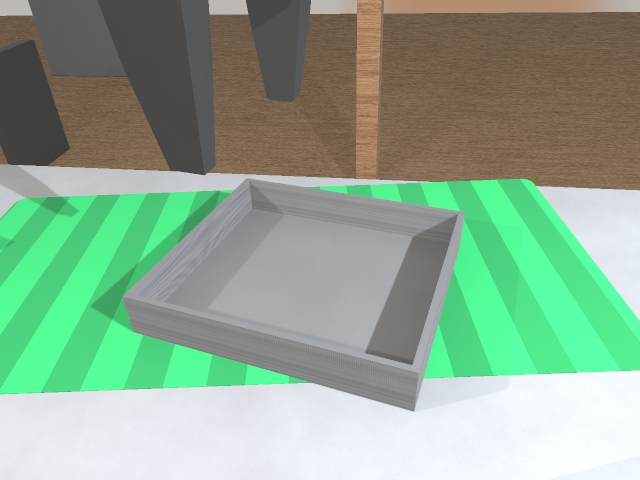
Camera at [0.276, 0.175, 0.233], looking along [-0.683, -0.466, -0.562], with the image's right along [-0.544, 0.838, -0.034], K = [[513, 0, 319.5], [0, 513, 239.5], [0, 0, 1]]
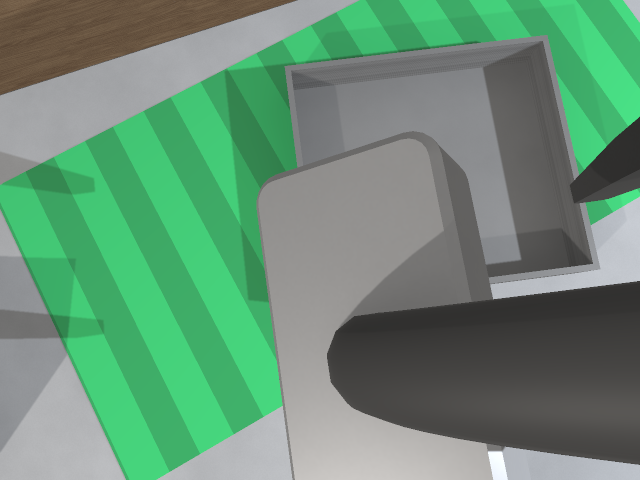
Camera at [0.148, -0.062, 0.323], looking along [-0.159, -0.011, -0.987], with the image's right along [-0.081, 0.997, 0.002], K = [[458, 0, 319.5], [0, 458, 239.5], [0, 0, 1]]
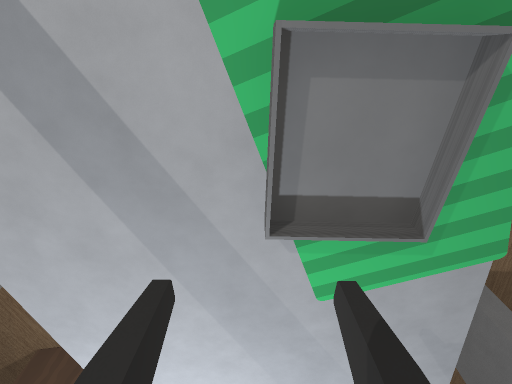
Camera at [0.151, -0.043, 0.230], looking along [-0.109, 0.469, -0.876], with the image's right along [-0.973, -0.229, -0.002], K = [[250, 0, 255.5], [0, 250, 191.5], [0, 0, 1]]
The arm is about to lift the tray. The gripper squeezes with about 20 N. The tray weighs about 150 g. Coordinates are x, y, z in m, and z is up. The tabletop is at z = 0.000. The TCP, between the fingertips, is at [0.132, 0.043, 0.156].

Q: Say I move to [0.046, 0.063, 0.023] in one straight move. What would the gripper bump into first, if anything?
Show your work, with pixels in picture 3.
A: Path of the gripper's tip: [254, 289] to [337, 204]
Height above the table: 0.156 m to 0.023 m
Nothing is in the way.
Answer: Nothing
